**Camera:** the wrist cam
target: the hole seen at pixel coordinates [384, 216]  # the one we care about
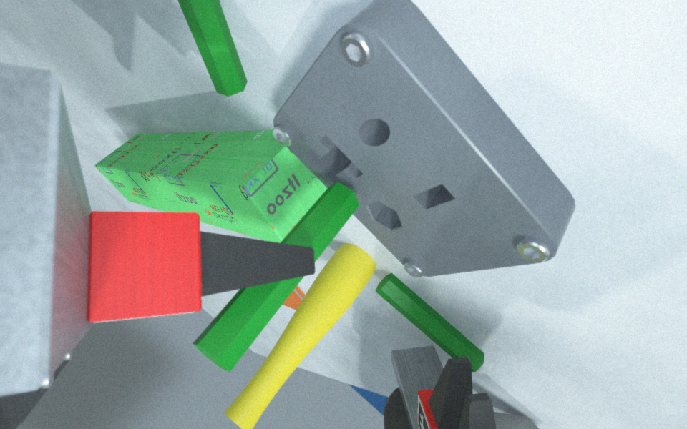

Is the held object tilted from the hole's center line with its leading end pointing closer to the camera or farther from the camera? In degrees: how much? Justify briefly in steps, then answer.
If it were straight, the held object would be seen about 60° from end-on
It's seen about 56° from end-on
Its back end leans 60 - 56 = 4° closer to the camera, so its leading end points farther from the camera
So: 4 degrees farther
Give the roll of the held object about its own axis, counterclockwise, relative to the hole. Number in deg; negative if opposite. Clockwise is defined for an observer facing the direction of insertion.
-2
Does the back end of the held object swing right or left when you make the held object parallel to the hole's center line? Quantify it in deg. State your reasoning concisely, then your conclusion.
Leading end at (343, 196)
50 mm back along its center line: (226, 338)
If it were straight, that would be at (224, 338)
The difference has a component of 2.8 px right
At about 4.34 px/mm, that's 2.8 / 4.34 = 0.6 mm
Its back end leans asin(0.6 / 50) = 1° that way, so its leading end points left
So: 1 degree left
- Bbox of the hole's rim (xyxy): [367, 202, 400, 229]
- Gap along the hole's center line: 3.1 mm
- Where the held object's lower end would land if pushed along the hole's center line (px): (349, 189)
